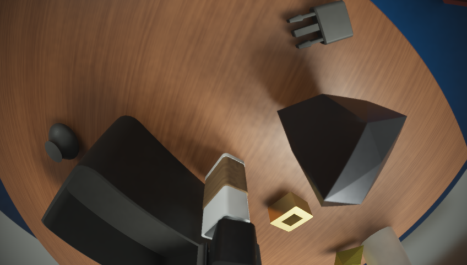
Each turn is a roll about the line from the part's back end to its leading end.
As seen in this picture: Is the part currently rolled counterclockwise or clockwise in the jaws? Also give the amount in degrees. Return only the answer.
Clockwise, 13°
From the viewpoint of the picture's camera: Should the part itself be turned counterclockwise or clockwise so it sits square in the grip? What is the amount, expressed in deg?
Counterclockwise, 13°
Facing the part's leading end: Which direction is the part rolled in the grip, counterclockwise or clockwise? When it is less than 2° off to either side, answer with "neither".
Counterclockwise
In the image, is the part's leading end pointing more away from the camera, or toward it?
Away
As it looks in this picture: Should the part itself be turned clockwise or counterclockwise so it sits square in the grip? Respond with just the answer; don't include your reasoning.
Counterclockwise
